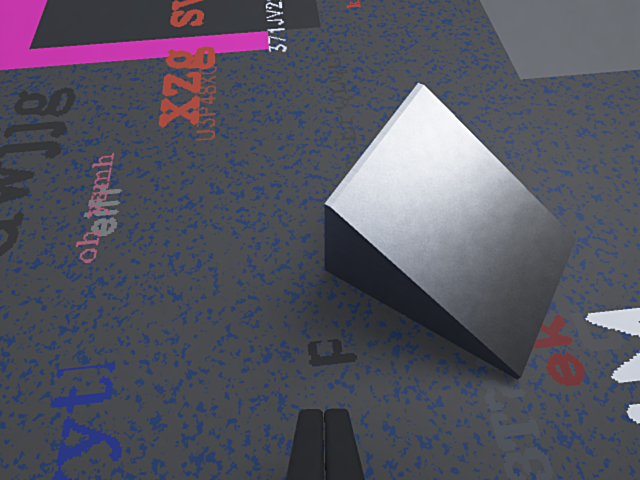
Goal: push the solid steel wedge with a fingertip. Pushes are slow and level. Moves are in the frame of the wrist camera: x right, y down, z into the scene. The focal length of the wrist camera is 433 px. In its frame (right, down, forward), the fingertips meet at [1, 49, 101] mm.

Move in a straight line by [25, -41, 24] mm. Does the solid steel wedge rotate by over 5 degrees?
No
